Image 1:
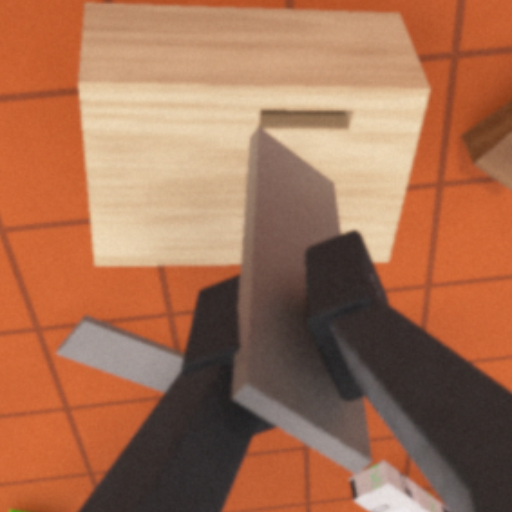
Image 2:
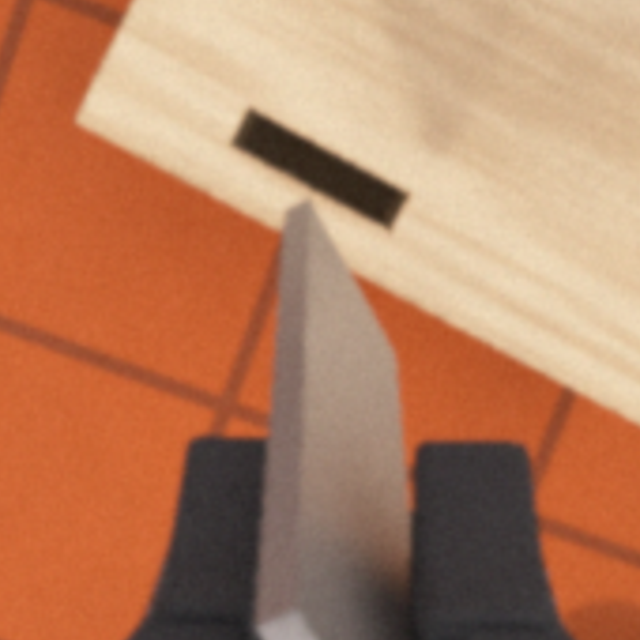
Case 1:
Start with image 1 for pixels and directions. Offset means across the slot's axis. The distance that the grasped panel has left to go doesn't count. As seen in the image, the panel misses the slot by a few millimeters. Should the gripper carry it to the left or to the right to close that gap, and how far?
To the right, 5 mm
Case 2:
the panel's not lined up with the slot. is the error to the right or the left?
to the left
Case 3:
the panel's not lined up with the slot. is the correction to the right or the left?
to the right
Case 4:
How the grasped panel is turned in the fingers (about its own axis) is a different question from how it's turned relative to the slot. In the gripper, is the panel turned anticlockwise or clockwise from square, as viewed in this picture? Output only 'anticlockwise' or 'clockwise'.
anticlockwise
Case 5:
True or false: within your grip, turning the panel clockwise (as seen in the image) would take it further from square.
False
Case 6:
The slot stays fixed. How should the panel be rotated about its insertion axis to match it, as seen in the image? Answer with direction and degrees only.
counterclockwise 34.2 degrees
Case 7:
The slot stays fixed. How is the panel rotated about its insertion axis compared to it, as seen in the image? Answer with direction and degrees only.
clockwise 34.2 degrees
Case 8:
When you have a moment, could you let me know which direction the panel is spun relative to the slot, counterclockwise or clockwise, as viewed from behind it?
Clockwise
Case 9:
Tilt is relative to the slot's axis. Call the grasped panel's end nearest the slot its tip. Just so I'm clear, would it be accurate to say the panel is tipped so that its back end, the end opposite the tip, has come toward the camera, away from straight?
Yes
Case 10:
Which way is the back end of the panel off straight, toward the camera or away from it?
Toward the camera, by 15.6°.
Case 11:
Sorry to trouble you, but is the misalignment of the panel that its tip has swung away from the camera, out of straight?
Yes
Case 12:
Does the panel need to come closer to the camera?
No.
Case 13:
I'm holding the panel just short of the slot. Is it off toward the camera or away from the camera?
It's off toward the camera.
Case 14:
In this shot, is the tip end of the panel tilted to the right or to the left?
It's tilted to the right.
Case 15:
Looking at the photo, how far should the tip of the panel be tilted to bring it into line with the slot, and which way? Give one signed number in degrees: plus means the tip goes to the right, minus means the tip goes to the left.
-3.1°
